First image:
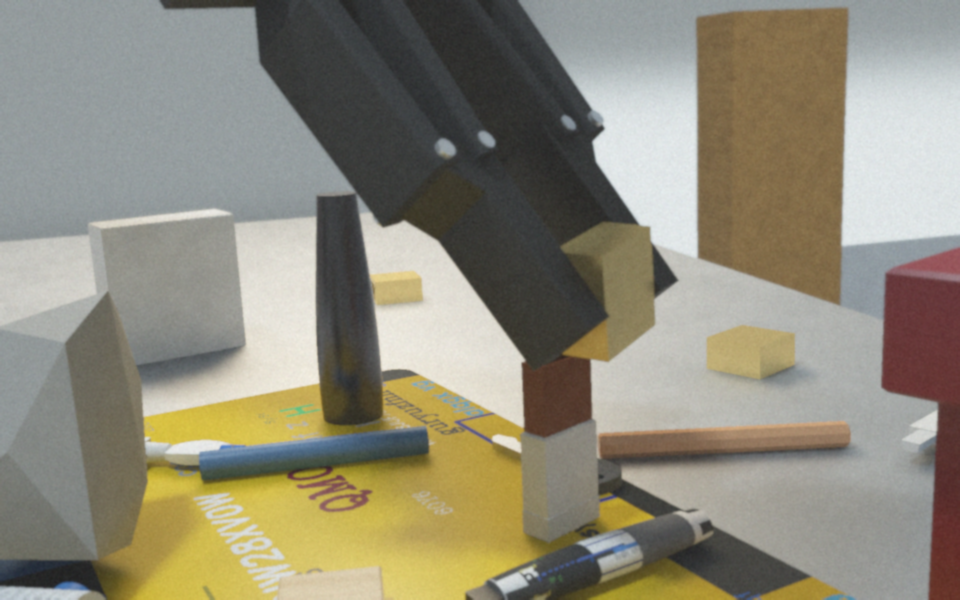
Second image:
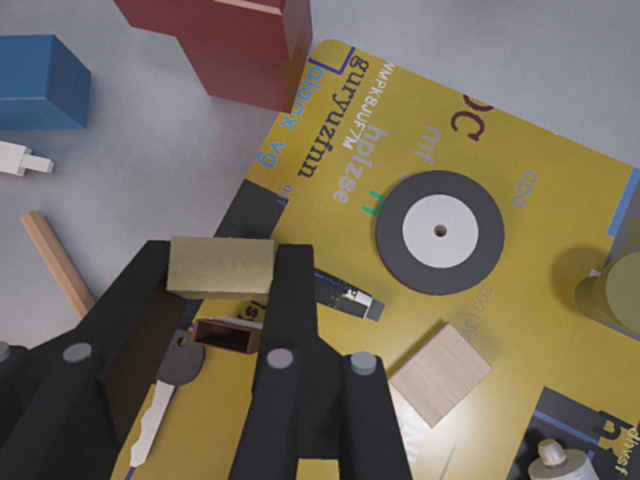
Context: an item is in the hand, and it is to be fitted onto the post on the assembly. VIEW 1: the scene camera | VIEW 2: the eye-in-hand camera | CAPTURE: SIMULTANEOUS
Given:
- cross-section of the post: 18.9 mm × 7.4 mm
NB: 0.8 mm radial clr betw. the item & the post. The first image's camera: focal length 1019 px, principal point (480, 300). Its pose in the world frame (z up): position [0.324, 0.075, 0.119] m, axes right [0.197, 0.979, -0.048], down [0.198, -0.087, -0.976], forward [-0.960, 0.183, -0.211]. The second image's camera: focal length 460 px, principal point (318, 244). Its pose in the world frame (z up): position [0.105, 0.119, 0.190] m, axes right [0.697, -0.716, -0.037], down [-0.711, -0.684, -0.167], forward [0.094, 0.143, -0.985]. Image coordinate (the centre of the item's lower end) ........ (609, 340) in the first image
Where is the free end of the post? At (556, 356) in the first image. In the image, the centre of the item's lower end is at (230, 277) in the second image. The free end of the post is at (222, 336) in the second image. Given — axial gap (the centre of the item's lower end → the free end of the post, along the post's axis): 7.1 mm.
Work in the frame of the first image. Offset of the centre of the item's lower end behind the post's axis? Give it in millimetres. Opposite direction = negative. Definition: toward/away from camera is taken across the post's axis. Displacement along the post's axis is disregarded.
-11.6

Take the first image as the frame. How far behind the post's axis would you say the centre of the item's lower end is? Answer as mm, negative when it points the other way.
-11.6

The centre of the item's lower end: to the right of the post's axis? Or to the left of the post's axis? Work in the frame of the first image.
Right

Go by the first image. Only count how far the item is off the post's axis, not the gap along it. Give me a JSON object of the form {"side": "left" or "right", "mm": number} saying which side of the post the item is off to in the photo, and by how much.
{"side": "right", "mm": 13.4}

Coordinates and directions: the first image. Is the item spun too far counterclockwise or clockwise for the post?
Counterclockwise

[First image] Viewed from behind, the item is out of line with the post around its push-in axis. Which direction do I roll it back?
Clockwise

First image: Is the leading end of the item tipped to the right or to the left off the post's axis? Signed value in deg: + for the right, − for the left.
+3

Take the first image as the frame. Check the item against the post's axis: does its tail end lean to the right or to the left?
Left

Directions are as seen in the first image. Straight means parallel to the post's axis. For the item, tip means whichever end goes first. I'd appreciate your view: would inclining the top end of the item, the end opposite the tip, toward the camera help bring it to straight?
No

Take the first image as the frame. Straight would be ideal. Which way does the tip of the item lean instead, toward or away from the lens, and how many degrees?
Away from the lens, 8°
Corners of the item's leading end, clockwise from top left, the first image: (560, 354), (609, 319), (655, 325), (609, 363)
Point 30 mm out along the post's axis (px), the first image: (552, 242)
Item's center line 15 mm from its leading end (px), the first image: (605, 282)
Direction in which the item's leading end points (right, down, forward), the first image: [0.10, 0.94, 0.34]
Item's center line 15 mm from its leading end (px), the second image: (225, 270)
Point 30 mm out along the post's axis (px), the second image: (191, 340)
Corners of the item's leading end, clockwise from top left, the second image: (190, 254), (273, 257), (271, 301), (186, 298)
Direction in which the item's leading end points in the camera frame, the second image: [-0.10, 0.19, 0.98]
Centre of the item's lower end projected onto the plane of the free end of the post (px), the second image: (235, 279)
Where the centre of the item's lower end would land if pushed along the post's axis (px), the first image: (609, 368)
